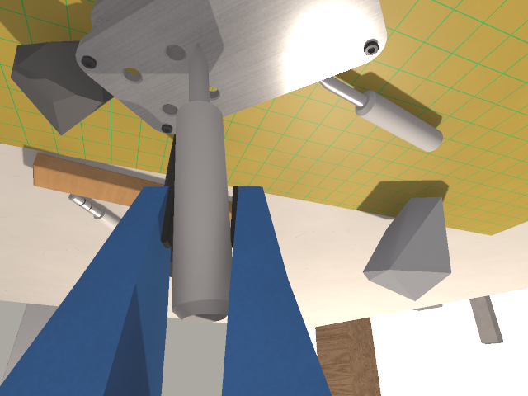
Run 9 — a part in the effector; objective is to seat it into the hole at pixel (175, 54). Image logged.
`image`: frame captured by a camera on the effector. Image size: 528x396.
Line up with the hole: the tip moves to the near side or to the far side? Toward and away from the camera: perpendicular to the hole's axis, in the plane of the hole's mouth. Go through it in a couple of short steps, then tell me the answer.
Tip at [198, 44], hole at [175, 54]
Gap along the axis ≈ 0.2 mm
Pushed straight in, it lands at [198, 43]
Its miss has a component of 15.9 px to the near side
Scale that way ≈ 2.57 px/mm
Offset = 15.9 / 2.57 = 6.2 mm
So: Far side

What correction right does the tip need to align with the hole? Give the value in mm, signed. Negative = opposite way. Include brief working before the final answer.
Tip at [198, 44], hole at [175, 54]
Gap along the axis ≈ 0.2 mm
Pushed straight in, it lands at [198, 43]
Its miss has a component of 20.7 px right
Scale that way ≈ 3.27 px/mm
Offset = 20.7 / 3.27 = 6.3 mm
So: -6.3

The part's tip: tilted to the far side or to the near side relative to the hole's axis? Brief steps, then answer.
Tip at [198, 44]
50 mm back along its center line: [201, 175]
If it were straight, that would be at [179, 179]
The difference has a component of 6.9 px to the near side
At about 2.13 px/mm, that's 6.9 / 2.13 = 3.2 mm
Its back end leans asin(3.2 / 50) = 4° that way, so its tip points to the far side
So: Far side

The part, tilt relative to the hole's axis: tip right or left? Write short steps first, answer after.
Tip at [198, 44]
50 mm back along its center line: [201, 175]
If it were straight, that would be at [179, 179]
The difference has a component of 19.9 px right
At about 4.19 px/mm, that's 19.9 / 4.19 = 4.7 mm
Its back end leans asin(4.7 / 50) = 5° that way, so its tip points left
So: Left

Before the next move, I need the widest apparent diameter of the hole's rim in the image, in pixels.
20

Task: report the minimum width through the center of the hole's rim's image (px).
15

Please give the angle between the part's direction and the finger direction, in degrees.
6

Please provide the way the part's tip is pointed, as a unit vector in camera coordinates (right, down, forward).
[-0.11, -0.86, 0.50]

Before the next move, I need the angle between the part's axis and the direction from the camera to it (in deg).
35
